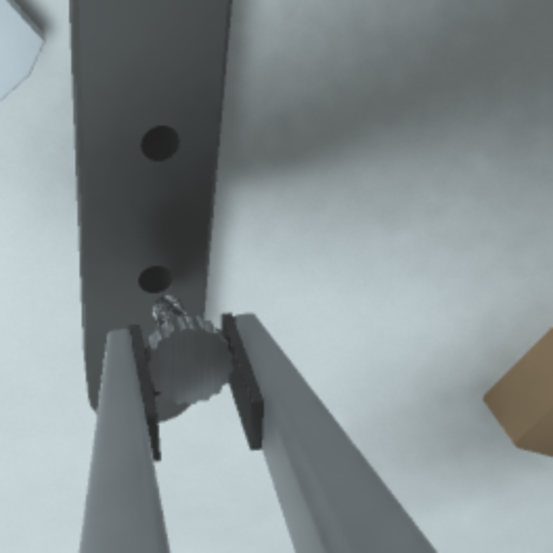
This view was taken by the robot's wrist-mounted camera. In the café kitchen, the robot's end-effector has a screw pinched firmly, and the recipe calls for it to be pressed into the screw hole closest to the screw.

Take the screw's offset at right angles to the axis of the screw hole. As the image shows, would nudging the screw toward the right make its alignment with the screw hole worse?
Yes
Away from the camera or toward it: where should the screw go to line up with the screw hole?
Toward it
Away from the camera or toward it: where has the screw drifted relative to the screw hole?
Away from it
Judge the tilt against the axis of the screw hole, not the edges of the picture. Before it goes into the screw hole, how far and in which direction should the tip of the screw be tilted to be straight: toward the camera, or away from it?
16° toward the camera
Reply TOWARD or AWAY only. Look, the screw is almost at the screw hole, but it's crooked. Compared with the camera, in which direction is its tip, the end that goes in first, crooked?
AWAY
